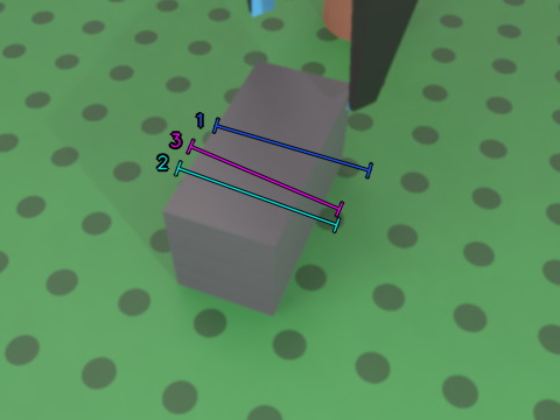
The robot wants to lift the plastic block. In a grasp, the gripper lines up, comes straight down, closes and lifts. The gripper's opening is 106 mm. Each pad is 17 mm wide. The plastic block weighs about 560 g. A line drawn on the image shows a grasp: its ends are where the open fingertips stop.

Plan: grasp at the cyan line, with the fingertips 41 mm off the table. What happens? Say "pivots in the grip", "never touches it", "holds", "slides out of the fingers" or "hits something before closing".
holds
